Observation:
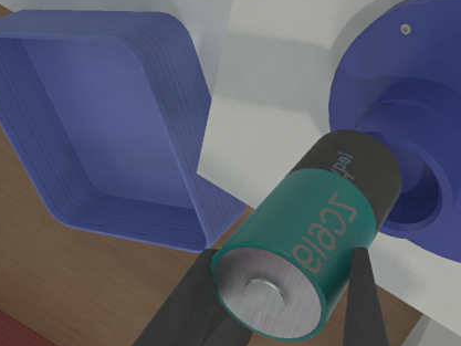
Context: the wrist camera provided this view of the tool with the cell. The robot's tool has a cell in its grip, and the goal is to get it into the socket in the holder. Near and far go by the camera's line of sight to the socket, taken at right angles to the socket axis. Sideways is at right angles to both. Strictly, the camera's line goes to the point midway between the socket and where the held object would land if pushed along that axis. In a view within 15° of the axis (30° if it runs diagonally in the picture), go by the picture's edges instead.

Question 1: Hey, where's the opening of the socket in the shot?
[391, 188]
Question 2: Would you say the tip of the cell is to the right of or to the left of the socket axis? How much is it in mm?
13 mm left
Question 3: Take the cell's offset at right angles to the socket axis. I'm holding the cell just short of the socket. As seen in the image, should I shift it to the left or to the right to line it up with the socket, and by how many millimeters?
To the right, 13 mm
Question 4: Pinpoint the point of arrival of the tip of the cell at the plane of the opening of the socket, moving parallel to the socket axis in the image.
[370, 154]
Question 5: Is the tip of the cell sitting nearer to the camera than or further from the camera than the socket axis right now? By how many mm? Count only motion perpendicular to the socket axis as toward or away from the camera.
7 mm nearer
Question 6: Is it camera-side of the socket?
Yes.
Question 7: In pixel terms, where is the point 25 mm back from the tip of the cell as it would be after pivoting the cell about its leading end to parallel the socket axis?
[319, 217]
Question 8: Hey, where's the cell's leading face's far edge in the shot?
[334, 203]
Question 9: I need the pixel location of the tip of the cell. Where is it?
[355, 173]
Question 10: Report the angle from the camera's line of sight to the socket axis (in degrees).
43
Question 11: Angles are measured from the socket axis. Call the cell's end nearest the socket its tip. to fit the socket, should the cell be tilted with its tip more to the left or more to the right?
right
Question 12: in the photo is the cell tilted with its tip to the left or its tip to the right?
left
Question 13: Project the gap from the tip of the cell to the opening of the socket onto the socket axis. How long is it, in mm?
12 mm
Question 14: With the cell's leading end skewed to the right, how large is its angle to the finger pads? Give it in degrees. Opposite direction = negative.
18
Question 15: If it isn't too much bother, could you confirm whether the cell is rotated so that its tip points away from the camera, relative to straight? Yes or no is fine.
Yes
